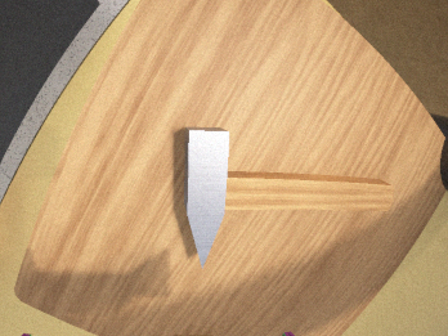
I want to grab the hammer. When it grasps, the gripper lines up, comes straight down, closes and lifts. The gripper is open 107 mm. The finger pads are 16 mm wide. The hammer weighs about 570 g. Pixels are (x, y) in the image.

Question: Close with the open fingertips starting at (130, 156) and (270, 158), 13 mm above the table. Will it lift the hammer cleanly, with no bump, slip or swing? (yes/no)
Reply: yes
